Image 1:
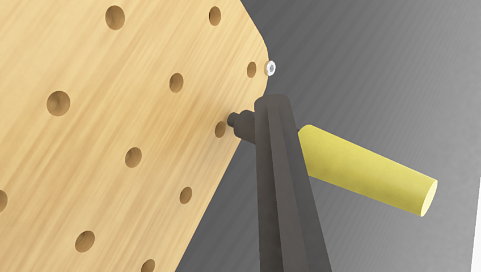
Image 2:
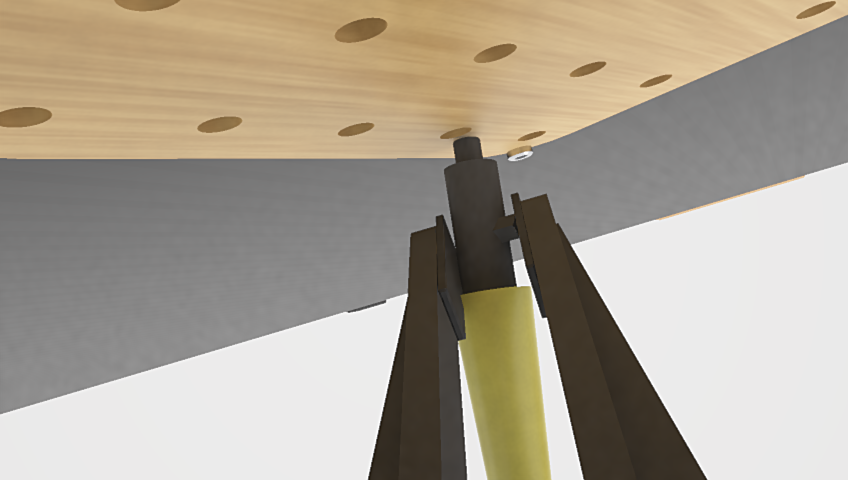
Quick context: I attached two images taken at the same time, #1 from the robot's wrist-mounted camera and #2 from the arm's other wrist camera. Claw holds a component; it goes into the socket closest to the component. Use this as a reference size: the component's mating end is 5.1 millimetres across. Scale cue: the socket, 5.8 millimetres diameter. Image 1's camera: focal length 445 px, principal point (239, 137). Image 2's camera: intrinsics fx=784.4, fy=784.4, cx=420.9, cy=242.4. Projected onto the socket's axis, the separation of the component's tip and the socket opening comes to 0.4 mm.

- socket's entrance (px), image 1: (220, 129)
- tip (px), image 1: (231, 119)
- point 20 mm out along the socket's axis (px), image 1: (270, 142)
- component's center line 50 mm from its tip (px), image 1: (367, 173)
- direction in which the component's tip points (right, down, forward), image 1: [-0.77, -0.33, 0.55]
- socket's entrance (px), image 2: (455, 133)
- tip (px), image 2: (466, 140)
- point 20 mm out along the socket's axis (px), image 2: (485, 241)
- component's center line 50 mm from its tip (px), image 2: (509, 415)
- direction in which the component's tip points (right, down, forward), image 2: [-0.14, -0.98, 0.16]
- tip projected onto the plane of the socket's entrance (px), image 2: (465, 138)
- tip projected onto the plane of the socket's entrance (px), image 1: (230, 118)
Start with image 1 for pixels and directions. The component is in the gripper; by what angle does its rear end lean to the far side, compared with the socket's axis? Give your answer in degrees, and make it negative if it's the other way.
1
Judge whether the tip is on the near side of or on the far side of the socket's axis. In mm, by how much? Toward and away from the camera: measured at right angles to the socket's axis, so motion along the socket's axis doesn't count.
far side, 4.2 mm
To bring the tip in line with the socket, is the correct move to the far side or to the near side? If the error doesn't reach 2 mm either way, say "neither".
near side
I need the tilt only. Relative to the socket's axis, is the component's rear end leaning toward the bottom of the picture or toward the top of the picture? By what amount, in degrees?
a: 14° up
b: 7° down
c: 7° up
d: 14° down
b
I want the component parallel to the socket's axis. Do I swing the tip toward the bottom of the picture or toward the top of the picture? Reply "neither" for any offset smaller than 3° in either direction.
down
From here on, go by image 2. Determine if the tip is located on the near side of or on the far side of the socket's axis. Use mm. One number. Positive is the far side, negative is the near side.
5.8
